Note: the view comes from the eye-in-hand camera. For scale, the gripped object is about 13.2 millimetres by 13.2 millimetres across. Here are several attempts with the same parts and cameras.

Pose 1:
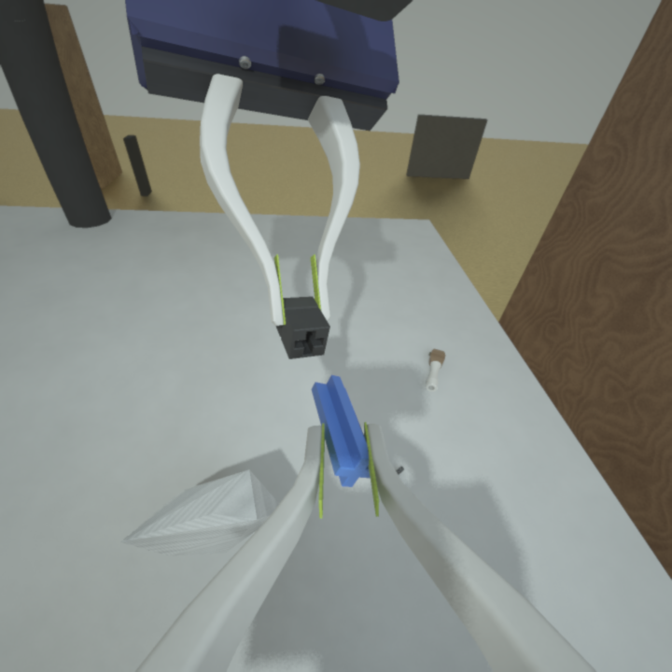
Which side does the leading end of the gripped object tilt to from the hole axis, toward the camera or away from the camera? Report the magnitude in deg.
away, 10°
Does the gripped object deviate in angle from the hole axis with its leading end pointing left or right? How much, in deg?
right, 5°
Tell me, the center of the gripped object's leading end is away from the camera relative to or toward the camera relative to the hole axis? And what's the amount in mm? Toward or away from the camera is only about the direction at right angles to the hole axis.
toward, 4.1 mm
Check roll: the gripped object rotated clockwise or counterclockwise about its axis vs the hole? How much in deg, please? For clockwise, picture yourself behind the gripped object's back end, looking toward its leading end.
clockwise, 17°
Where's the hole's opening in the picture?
(309, 343)

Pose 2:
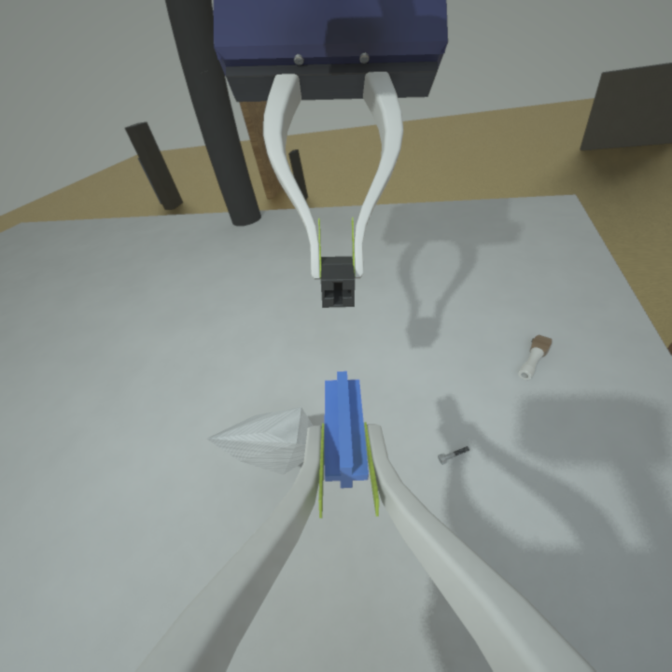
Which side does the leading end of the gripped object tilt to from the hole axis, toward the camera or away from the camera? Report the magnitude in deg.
0°
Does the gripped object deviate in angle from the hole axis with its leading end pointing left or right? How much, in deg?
0°
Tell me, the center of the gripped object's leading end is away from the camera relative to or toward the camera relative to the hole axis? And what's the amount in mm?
0.0 mm
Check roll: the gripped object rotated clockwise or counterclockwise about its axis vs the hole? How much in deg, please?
0°
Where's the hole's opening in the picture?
(338, 294)

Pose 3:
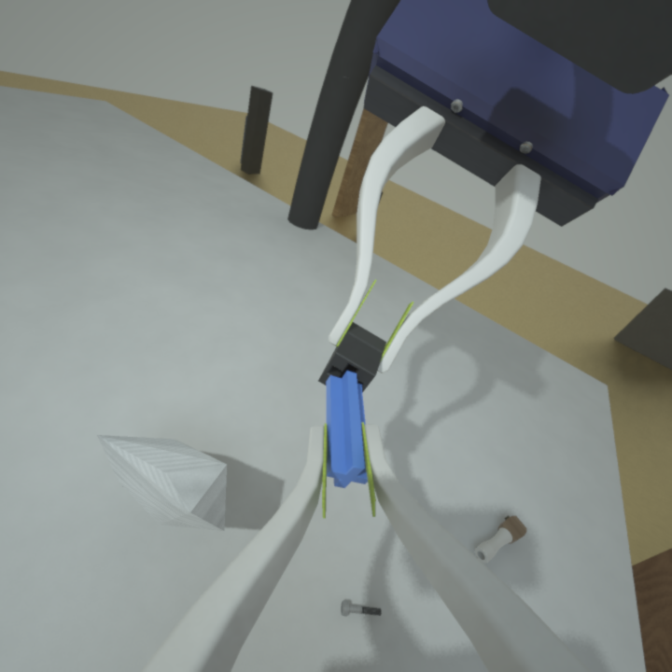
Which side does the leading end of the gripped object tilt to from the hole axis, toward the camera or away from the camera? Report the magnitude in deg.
toward, 4°
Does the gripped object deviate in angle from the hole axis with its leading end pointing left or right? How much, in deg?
left, 19°
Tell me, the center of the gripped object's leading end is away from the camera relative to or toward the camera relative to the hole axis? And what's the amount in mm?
0.0 mm
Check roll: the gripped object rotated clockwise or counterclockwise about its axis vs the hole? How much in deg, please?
0°
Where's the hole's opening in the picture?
(345, 378)

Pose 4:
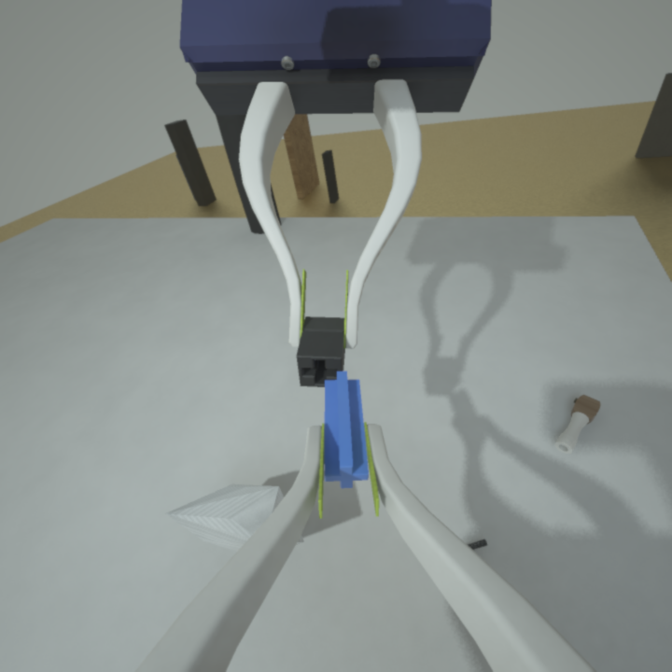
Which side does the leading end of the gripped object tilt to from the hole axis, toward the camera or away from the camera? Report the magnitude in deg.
away, 1°
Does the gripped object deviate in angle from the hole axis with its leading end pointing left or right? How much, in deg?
left, 6°
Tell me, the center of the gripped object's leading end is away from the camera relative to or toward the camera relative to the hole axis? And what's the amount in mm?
toward, 1.1 mm
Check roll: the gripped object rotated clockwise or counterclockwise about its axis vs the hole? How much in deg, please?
0°
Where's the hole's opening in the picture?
(319, 373)

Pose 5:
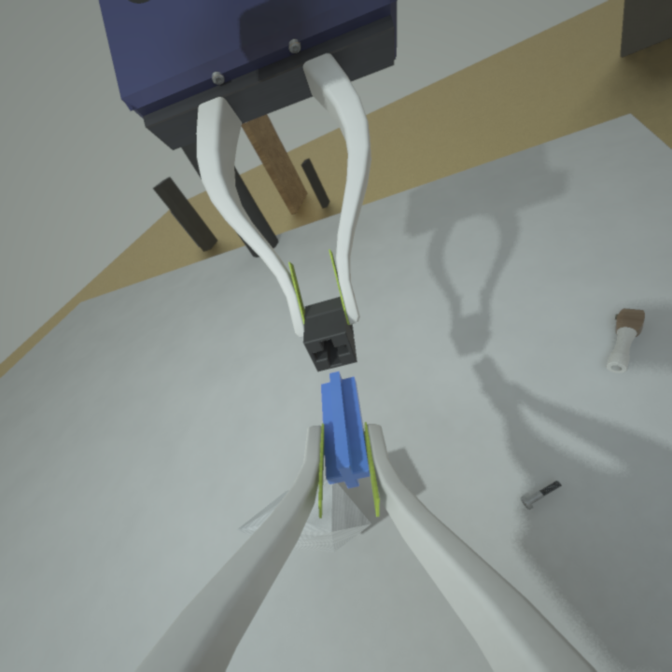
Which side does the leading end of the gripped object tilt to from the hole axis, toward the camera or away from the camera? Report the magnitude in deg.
0°
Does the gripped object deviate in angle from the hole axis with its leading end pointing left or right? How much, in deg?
left, 2°
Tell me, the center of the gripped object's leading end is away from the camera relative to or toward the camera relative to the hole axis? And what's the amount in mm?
away, 4.2 mm
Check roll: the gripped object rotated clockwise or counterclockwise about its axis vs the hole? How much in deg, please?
clockwise, 2°
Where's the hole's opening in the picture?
(331, 353)

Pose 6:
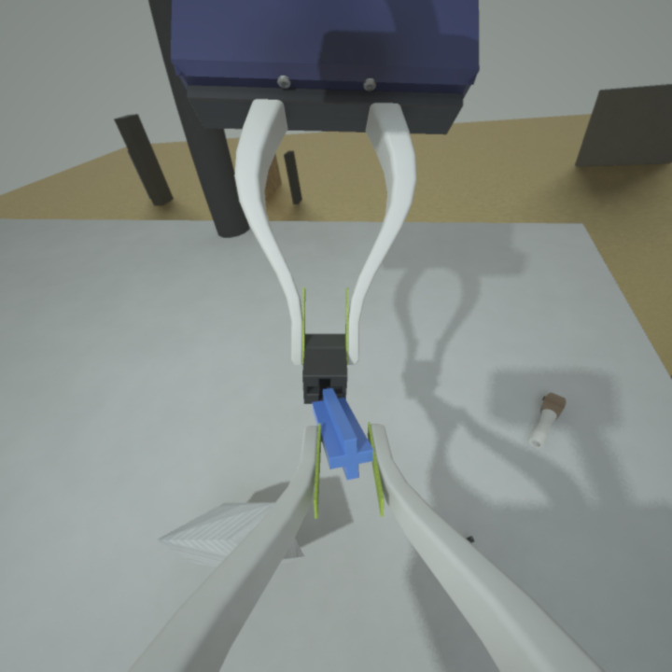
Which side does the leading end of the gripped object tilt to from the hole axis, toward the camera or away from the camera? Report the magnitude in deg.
away, 26°
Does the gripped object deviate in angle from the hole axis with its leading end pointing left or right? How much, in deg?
left, 10°
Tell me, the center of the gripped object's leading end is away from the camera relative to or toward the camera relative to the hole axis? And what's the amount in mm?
away, 2.8 mm
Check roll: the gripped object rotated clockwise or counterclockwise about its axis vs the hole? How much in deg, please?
counterclockwise, 3°
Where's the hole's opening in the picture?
(324, 391)

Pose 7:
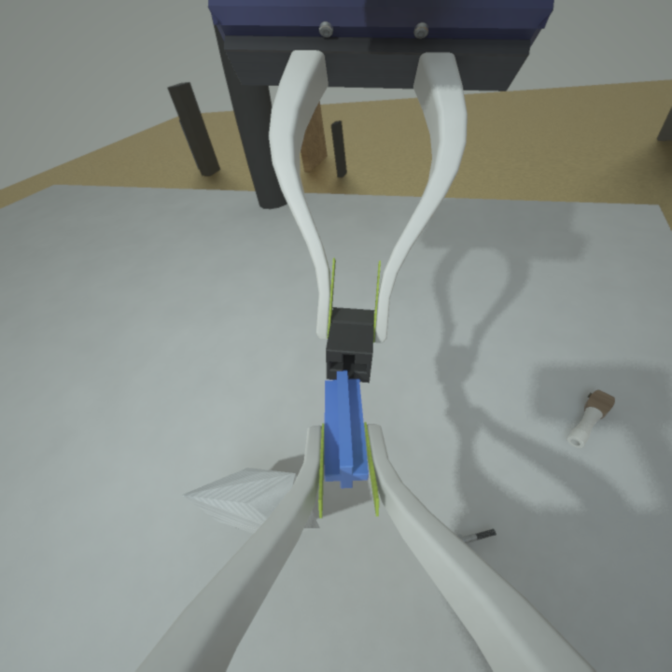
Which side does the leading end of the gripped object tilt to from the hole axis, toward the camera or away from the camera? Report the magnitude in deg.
away, 4°
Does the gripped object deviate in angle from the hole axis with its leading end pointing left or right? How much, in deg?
left, 7°
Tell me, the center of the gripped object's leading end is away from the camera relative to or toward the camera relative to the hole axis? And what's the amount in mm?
away, 4.0 mm
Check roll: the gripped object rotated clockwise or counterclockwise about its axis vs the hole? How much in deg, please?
counterclockwise, 2°
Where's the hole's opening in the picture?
(348, 367)

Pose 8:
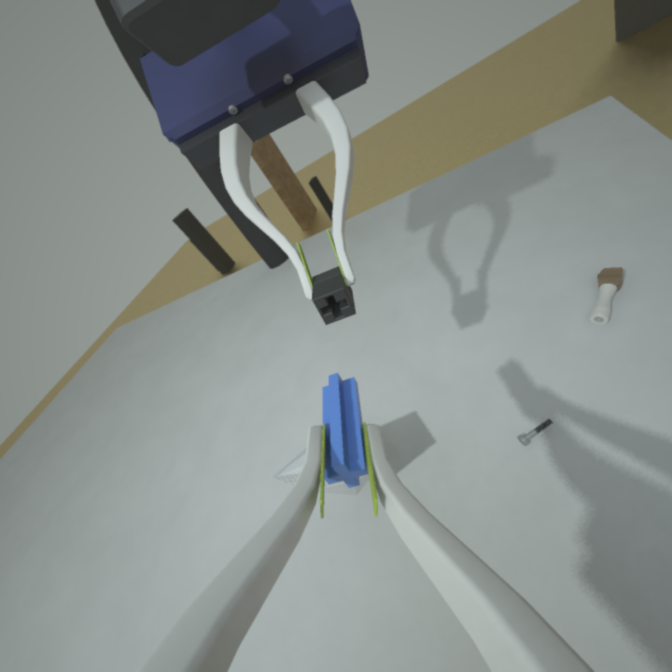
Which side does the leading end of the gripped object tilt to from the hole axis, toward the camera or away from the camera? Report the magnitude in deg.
0°
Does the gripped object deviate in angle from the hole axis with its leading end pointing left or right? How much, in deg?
0°
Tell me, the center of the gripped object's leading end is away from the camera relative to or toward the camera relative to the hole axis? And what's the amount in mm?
toward, 0.3 mm
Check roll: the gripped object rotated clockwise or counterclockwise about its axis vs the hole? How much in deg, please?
0°
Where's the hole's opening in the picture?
(334, 307)
